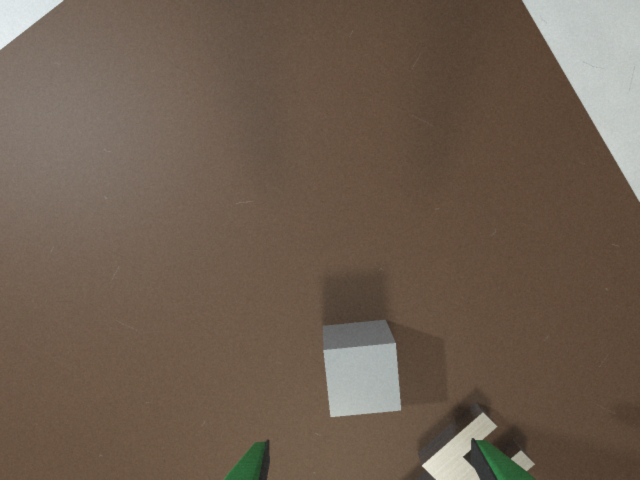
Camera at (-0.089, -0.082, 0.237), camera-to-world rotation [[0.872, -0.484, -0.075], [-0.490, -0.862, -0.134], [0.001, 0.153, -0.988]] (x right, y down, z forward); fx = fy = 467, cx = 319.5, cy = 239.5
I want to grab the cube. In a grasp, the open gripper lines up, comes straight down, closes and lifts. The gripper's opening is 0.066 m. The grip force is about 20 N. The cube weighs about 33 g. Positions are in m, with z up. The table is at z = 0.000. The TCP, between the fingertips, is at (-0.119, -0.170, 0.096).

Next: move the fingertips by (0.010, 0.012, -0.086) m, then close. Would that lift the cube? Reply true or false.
false

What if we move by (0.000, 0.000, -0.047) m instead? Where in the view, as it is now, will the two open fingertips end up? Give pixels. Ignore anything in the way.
(281, 385) and (435, 383)

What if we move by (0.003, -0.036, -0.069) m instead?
(327, 421) and (463, 419)
